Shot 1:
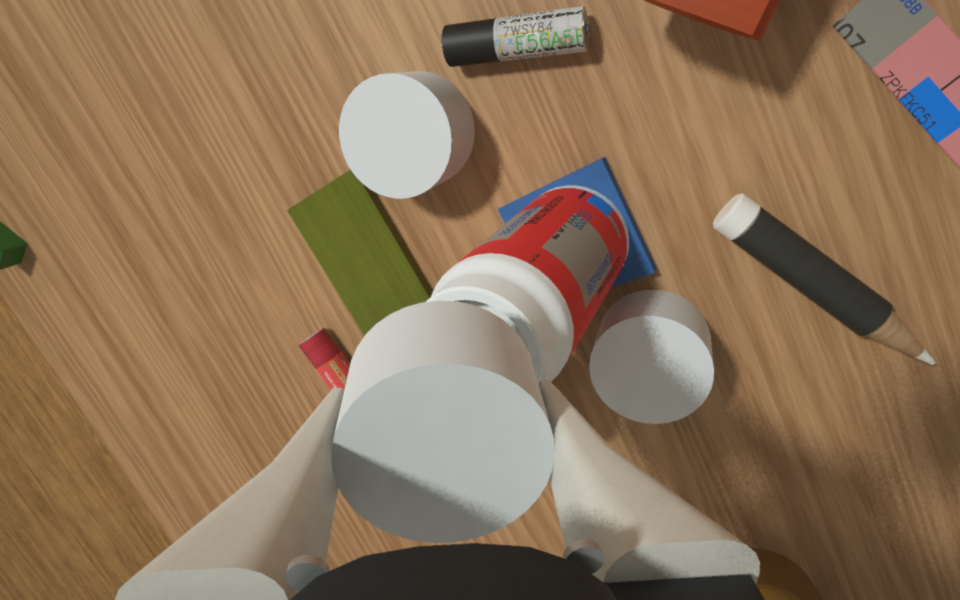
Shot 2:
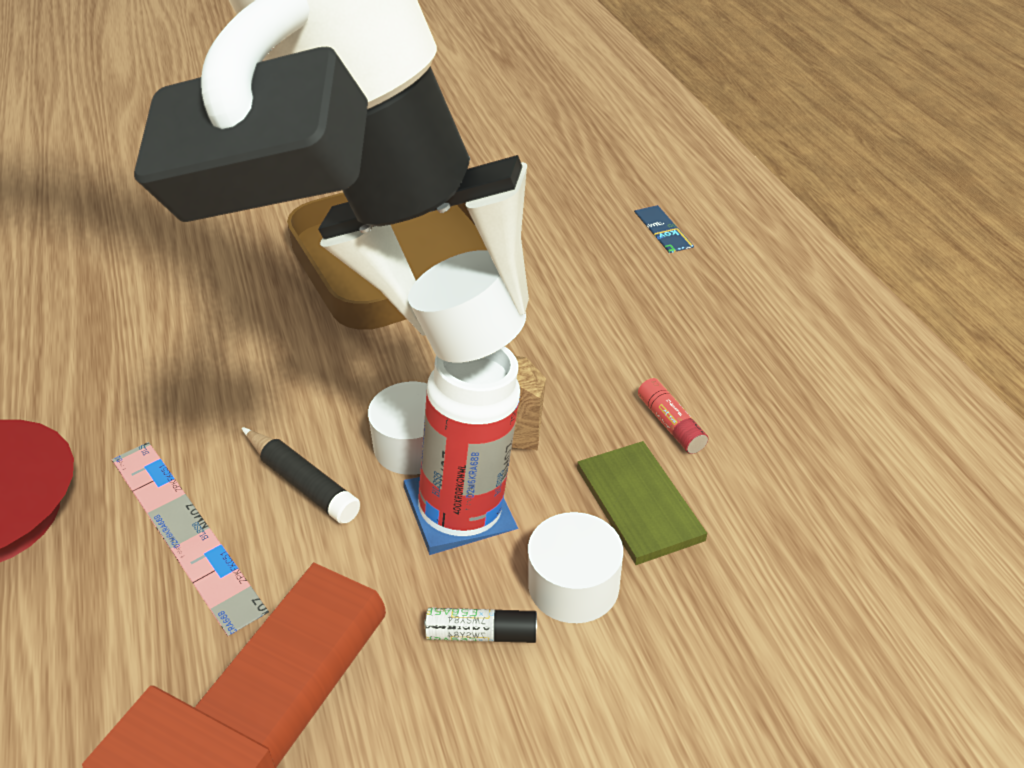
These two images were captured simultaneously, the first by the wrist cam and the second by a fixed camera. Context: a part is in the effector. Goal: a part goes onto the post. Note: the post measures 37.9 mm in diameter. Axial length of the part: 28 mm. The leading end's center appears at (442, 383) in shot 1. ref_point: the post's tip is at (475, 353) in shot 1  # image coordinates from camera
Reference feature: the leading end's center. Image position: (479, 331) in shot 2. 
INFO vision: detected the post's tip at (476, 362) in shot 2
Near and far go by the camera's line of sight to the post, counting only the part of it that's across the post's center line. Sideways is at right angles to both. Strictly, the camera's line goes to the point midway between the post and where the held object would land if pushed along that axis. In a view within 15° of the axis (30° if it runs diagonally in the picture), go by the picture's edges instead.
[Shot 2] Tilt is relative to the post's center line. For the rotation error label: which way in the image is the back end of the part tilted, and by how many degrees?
Left, 27.4°
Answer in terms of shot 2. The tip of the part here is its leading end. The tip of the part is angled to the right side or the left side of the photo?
It is angled to the right side.
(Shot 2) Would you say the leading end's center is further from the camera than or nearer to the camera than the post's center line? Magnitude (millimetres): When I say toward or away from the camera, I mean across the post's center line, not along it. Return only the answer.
nearer, 2 mm
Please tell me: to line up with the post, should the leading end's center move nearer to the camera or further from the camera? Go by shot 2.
further
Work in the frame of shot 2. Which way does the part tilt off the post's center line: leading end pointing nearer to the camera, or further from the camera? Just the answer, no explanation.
nearer
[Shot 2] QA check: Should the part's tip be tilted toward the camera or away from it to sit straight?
The tip should be tilted 2.9° away from the camera.
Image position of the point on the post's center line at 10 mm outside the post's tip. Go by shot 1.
(459, 372)
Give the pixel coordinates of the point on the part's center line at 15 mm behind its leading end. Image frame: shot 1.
(443, 421)
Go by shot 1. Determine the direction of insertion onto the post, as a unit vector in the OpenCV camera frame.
[0.40, -0.40, 0.83]
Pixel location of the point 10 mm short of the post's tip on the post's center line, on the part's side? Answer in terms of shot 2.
(478, 344)
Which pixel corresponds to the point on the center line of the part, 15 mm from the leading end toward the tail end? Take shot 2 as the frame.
(466, 303)
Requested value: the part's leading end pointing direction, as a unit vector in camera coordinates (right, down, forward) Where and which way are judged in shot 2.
[0.35, 0.75, 0.55]
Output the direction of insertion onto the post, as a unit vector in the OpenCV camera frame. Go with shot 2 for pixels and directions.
[-0.11, 0.76, 0.64]
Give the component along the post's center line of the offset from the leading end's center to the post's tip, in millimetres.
20 mm
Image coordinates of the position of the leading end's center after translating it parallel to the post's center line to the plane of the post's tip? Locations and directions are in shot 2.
(475, 365)
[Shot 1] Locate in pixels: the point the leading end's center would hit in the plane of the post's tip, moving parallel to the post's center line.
(475, 345)
